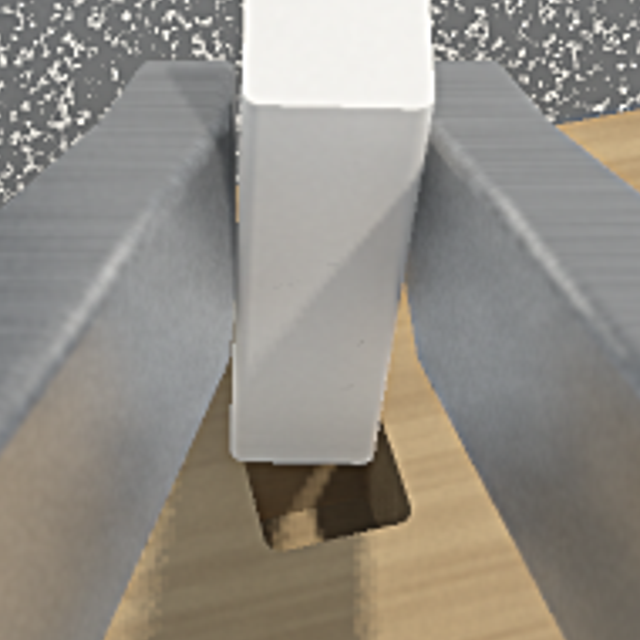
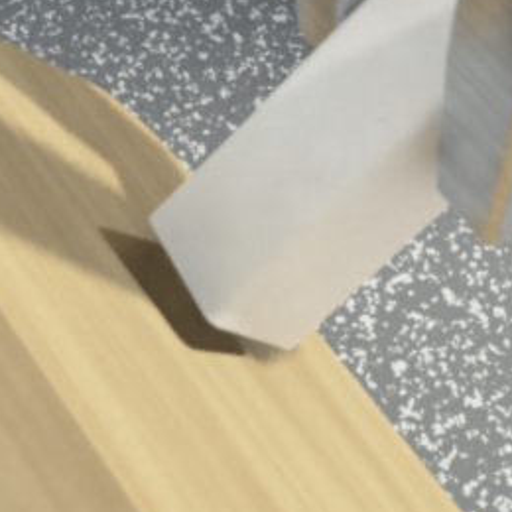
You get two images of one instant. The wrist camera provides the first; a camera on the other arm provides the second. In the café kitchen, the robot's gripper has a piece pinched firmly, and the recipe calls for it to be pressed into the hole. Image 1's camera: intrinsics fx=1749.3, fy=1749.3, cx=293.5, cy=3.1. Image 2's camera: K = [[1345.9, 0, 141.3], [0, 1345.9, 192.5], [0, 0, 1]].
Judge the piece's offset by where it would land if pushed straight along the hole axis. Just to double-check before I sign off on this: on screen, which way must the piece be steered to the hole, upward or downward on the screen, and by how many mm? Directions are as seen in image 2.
Upward, 2.3 mm

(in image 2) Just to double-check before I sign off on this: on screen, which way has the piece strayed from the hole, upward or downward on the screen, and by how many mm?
Downward, 2.3 mm

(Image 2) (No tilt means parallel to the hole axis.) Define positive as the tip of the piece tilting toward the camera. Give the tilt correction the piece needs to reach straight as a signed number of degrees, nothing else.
6

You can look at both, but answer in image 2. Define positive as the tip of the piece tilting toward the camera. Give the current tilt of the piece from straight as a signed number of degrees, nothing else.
-6

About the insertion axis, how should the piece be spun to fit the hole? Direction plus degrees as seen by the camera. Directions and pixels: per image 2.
CCW 14°

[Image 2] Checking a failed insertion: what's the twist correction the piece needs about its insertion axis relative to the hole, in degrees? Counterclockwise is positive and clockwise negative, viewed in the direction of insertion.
14°

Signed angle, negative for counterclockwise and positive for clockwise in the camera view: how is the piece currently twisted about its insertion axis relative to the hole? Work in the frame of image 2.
14°

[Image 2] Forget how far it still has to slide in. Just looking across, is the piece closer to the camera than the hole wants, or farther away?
farther away

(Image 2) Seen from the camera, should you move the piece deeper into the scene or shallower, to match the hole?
Shallower

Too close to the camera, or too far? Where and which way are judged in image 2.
Too far.
